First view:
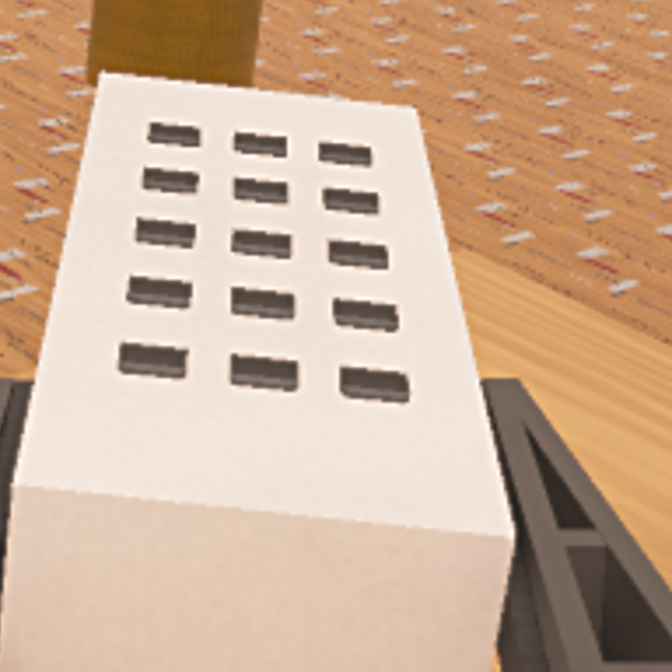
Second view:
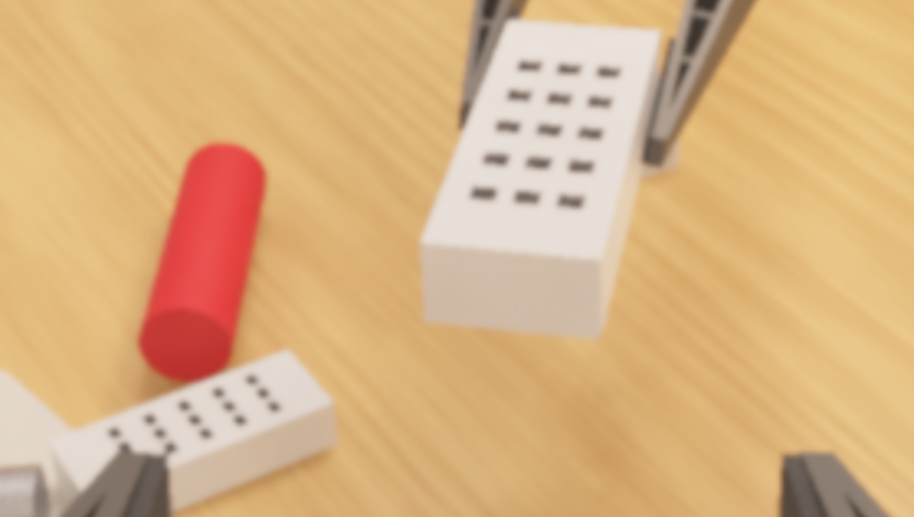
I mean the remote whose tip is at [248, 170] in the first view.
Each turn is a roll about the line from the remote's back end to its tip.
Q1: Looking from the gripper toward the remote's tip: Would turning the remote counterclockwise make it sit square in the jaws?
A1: yes
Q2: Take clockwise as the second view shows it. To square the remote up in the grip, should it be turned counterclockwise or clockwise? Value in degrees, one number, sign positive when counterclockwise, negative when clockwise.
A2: -7
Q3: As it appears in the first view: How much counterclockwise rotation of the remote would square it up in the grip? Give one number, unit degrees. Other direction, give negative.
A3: 7
